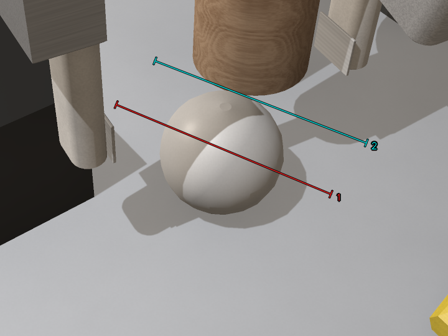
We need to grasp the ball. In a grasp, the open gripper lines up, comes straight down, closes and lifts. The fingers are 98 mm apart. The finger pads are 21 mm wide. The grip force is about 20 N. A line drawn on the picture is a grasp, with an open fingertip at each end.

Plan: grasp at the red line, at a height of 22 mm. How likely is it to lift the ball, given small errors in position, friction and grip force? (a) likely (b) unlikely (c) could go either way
a
